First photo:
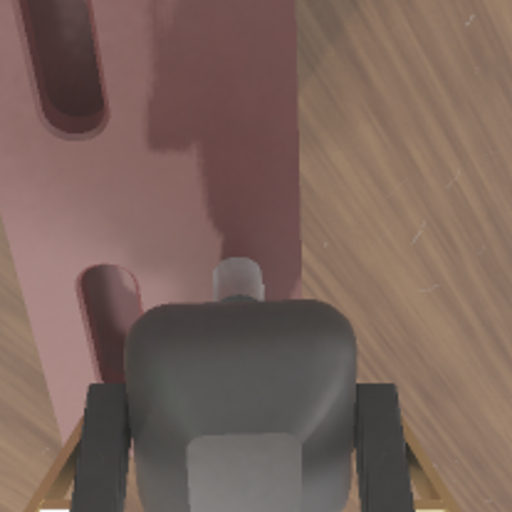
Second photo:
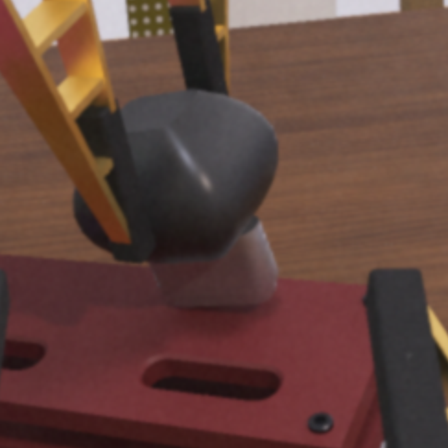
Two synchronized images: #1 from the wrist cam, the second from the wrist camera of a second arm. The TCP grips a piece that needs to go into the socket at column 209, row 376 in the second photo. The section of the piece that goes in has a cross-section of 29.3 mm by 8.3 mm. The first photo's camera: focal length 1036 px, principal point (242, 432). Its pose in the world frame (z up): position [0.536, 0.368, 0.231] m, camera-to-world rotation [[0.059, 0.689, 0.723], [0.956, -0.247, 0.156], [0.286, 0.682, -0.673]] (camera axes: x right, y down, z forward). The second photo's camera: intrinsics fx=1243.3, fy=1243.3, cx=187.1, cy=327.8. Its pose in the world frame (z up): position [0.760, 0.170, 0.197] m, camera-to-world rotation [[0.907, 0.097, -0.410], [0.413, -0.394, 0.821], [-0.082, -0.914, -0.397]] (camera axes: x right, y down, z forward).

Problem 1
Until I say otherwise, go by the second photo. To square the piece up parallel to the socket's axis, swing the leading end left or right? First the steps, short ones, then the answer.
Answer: Leading end at (224, 296)
30 mm back along its center line: (177, 180)
If it were straight, that would be at (198, 182)
The difference has a component of 20.3 px left
At about 4.84 px/mm, that's 20.3 / 4.84 = 4.2 mm
Its tail end leans asin(4.2 / 30) = 8° that way, so its leading end points right
=> Left
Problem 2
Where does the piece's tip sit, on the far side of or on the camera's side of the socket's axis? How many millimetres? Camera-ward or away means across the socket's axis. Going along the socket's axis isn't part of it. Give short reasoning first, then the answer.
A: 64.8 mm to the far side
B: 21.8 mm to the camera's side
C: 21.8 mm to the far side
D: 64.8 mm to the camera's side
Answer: The second photo: leading end at (224, 296), socket at (209, 376)
The first photo: leading end at (238, 320), socket at (116, 335)
Let g be the gap along the axis, d the offset away from the second photo's camera, and s the offset to the right in the second photo
s ≈ 7.3 mm
In the second photo it looks 16.3 mm out along the axis: 0.76 g + 0.65 d - 0.01 s = 16.3
In the first photo it looks -5.5 mm out along the axis: 0.66 g - 0.52 d + 0.54 s = -5.5
Solving: g = 2.9 mm, d = 21.8 mm
=> C
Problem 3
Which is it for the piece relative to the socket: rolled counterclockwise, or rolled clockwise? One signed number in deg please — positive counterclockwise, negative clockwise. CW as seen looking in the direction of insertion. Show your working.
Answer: Across its leading end, its midline runs from (178, 298) to (273, 294)
Matched to the socket, that would run from (177, 299) to (274, 292)
So it's rolled about 2° clockwise
=> -2
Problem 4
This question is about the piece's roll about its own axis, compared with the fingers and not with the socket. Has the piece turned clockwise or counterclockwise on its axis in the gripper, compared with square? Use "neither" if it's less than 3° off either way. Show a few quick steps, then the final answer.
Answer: Across its leading end, its midline runs from (178, 298) to (273, 294)
Square in the fingers, that would run from (178, 297) to (272, 295)
So it's rolled about 1° counterclockwise
=> neither
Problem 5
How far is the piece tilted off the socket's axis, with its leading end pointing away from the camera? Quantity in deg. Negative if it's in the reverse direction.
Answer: -7
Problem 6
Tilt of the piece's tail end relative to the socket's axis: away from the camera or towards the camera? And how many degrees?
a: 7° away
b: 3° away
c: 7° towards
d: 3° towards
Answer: a
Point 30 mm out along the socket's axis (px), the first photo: (101, 456)
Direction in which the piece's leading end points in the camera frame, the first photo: [-0.02, -0.59, 0.81]
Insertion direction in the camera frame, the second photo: [0.20, 0.76, 0.62]
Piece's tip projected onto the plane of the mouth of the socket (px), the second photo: (226, 306)
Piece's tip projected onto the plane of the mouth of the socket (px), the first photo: (238, 309)
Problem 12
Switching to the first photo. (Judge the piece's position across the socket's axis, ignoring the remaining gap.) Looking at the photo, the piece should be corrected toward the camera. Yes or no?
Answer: No
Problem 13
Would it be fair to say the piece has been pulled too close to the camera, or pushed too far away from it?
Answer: pulled
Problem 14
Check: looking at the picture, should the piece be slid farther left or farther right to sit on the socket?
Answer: Farther left
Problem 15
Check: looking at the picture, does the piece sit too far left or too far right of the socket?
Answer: Too far right
